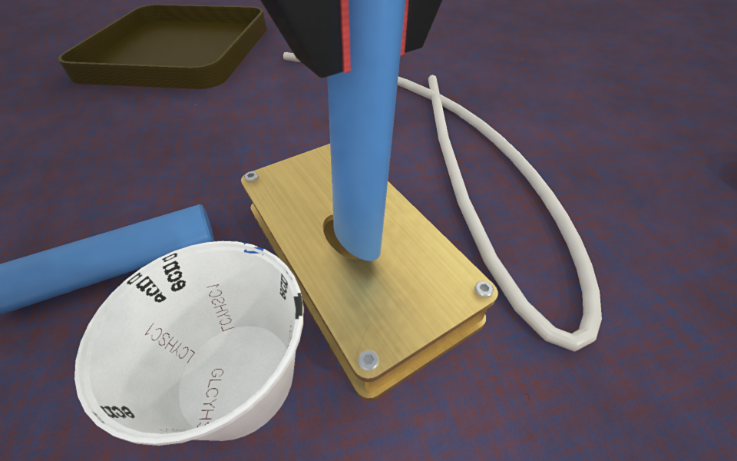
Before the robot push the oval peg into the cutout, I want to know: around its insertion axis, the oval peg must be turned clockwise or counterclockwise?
Clockwise

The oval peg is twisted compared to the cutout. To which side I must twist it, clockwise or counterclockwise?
Clockwise

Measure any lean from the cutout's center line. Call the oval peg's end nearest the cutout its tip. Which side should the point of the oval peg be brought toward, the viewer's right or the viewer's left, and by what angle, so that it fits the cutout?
The viewer's right, 3.0°

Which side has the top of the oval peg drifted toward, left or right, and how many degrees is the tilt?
Right, 3.0°

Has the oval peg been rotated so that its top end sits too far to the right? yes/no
yes

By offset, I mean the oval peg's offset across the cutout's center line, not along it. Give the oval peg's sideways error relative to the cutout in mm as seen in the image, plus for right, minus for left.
+5 mm

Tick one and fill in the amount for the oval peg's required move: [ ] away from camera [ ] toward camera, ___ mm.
Away from camera, 8 mm

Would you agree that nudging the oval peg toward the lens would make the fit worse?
Yes

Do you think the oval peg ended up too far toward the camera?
Yes
